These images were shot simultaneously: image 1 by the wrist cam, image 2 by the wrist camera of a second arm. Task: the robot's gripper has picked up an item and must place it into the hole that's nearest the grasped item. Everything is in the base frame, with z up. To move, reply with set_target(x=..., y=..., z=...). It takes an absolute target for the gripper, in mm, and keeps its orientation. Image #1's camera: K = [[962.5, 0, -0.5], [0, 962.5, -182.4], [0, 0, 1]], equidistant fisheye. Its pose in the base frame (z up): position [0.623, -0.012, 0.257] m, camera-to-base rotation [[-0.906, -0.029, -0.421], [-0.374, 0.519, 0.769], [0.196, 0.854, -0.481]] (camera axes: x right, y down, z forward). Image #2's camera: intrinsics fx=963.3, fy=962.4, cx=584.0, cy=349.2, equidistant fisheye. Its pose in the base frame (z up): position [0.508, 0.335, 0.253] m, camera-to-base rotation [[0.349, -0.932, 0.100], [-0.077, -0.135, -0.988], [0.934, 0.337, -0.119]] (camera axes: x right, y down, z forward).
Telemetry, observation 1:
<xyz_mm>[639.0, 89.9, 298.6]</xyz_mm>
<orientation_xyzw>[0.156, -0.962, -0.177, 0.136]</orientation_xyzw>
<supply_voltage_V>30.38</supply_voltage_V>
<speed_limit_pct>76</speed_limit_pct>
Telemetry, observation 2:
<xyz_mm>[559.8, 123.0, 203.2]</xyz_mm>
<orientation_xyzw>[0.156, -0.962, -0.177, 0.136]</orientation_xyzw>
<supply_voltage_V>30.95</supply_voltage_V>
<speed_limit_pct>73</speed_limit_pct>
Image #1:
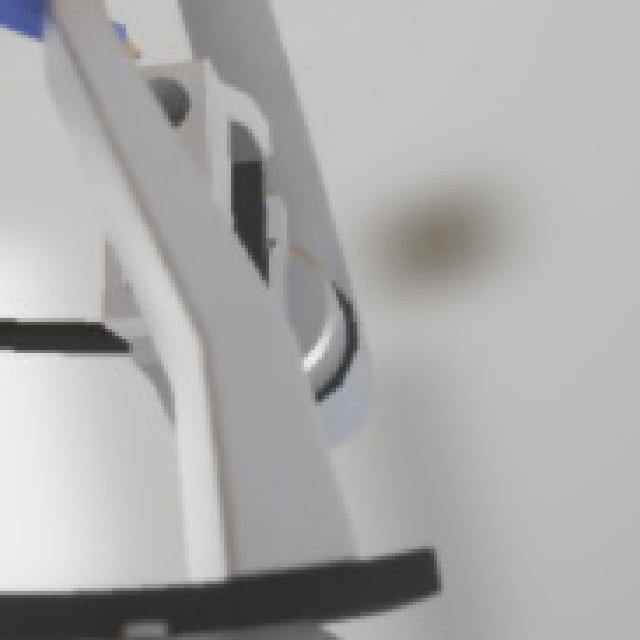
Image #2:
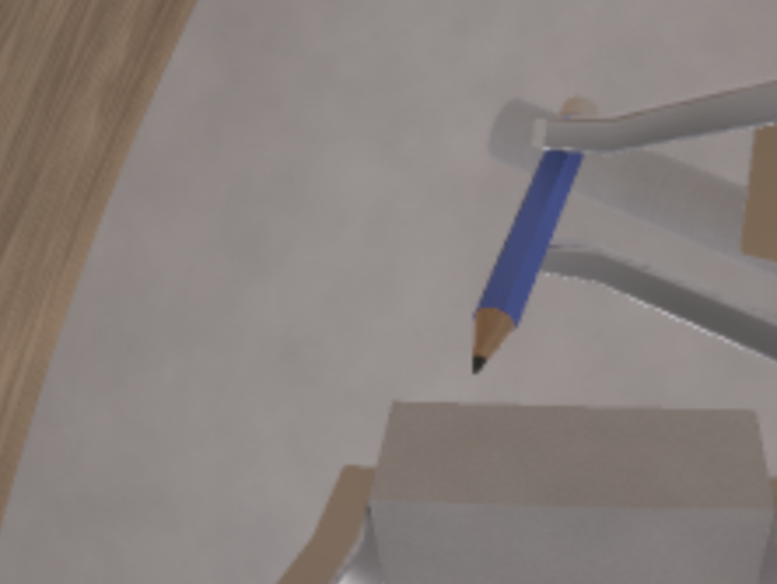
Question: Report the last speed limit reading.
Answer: 73%

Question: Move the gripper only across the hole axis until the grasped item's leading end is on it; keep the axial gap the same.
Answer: set_target(x=561.5, y=124.6, z=203.0)
